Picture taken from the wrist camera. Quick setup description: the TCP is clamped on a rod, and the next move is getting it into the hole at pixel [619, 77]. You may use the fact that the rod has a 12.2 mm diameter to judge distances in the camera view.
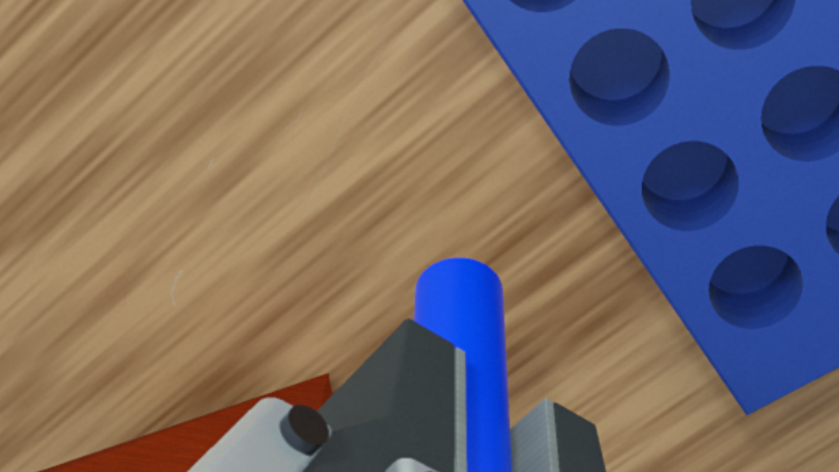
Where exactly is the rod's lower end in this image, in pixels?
(459, 292)
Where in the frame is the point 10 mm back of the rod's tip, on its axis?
(459, 340)
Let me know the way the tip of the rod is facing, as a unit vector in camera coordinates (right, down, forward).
[0.00, -0.65, 0.76]
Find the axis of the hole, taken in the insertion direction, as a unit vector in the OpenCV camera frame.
[0.06, -0.46, 0.89]
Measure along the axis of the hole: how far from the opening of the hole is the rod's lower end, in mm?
12 mm
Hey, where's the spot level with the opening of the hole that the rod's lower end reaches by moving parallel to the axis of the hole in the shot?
(463, 258)
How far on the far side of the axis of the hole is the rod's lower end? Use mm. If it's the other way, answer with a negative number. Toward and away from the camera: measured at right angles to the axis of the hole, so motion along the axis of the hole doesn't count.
27
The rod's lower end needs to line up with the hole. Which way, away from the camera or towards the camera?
towards
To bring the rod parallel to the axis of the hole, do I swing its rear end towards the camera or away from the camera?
towards
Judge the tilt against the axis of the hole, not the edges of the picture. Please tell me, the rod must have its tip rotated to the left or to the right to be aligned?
To the right.
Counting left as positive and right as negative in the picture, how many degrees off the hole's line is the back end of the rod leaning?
-3.1°
